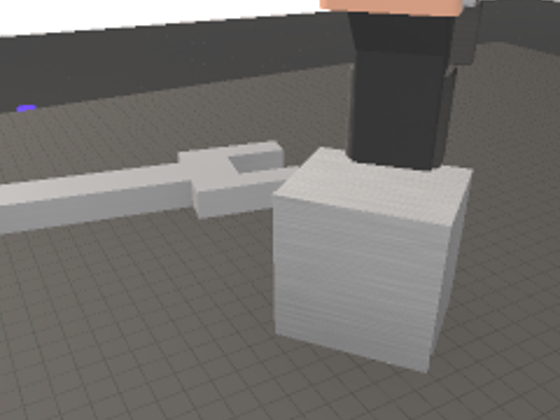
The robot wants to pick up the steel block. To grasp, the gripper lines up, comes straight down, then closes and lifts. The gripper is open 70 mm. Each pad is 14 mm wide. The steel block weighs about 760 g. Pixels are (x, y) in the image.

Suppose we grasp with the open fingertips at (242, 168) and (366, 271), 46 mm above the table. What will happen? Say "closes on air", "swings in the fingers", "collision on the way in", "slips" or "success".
slips
